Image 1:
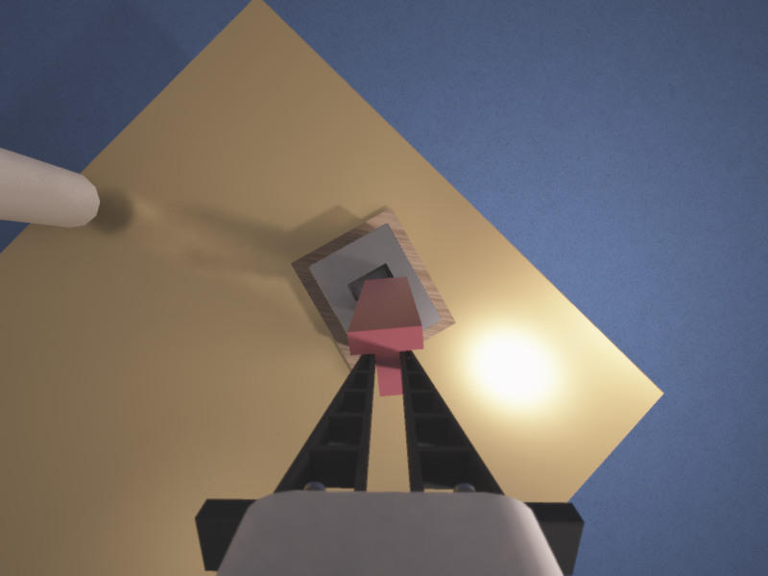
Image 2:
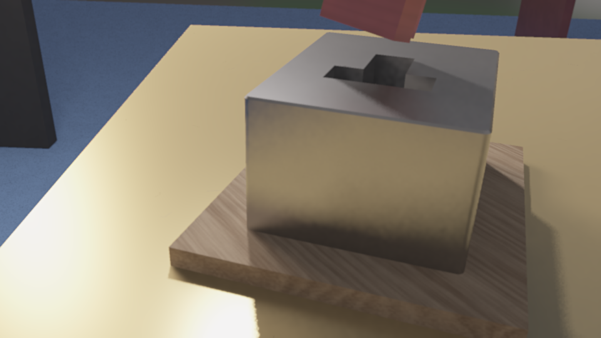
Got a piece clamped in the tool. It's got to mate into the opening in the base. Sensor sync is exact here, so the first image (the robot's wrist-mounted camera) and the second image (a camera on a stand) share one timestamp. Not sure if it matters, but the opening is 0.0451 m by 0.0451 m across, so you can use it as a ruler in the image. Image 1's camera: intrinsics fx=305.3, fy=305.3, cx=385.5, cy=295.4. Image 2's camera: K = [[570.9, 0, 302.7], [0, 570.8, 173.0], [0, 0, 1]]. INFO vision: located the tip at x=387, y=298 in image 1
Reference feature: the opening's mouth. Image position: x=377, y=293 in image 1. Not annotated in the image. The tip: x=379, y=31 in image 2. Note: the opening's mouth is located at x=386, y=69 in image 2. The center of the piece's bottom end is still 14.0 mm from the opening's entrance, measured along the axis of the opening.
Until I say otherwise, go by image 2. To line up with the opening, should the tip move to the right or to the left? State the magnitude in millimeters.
4.3 mm right
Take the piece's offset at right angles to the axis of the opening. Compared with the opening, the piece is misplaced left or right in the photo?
Left
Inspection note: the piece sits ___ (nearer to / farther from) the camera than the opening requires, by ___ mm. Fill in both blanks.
Farther from, 9.6 mm
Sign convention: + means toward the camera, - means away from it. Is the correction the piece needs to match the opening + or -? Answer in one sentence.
The correction is +.
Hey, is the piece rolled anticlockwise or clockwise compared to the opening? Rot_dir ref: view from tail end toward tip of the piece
clockwise
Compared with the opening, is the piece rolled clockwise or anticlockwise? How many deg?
24° clockwise
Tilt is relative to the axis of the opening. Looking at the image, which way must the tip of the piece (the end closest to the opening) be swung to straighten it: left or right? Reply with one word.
right
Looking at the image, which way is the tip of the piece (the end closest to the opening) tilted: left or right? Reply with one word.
left
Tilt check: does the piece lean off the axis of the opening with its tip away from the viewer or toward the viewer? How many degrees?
9° toward
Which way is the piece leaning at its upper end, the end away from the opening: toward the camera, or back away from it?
Back away from it
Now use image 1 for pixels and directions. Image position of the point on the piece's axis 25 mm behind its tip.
x=387, y=305
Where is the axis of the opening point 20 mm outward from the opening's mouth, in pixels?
x=378, y=293
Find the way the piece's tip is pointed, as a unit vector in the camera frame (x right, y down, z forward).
[0.01, -0.26, 0.97]
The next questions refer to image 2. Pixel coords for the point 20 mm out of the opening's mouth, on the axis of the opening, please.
x=390, y=23
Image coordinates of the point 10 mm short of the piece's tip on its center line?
x=386, y=9
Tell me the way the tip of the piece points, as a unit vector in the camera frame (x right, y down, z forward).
[-0.25, 0.91, 0.34]
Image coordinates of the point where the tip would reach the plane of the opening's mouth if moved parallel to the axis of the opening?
x=377, y=62
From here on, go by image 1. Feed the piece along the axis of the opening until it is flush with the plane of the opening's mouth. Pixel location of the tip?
x=387, y=298
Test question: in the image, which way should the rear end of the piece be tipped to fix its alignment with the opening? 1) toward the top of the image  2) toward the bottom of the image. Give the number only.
1
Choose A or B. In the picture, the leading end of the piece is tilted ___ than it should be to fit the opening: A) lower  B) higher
B
